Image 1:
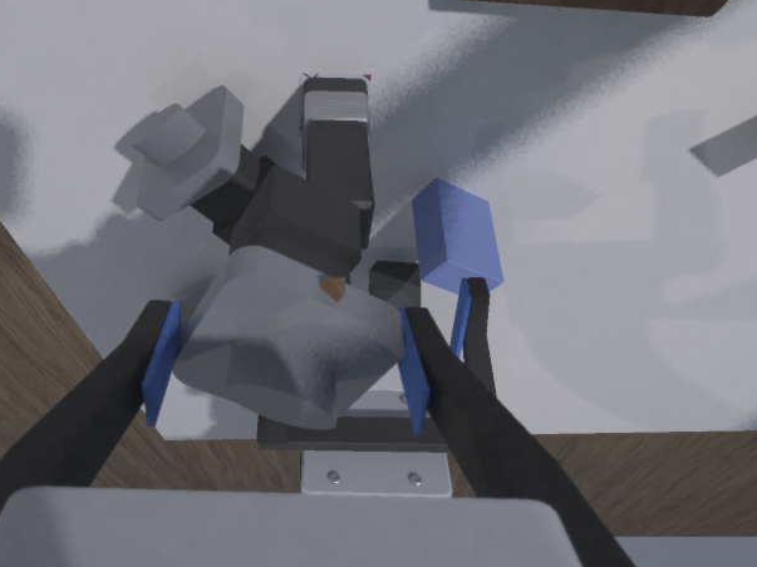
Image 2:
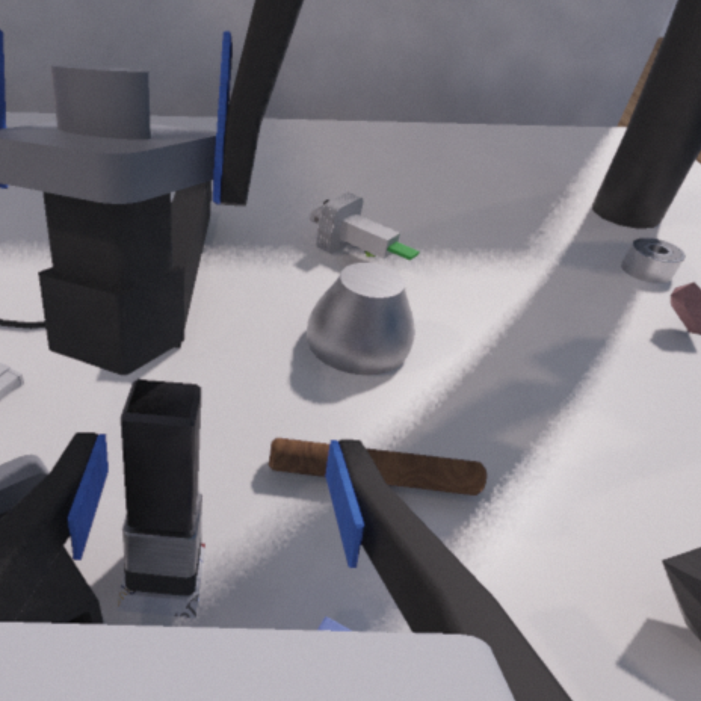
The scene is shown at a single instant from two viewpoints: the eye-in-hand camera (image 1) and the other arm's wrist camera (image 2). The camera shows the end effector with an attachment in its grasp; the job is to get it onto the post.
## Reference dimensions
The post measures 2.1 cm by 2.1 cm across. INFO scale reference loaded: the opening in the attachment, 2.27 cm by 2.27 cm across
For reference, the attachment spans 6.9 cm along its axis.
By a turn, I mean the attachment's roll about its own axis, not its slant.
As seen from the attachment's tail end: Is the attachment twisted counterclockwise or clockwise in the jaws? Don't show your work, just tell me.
Clockwise

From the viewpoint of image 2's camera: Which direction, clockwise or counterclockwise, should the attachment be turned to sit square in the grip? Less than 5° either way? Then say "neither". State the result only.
Counterclockwise

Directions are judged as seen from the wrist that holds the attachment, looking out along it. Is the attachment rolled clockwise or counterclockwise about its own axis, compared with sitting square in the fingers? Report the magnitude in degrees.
Clockwise, 28°
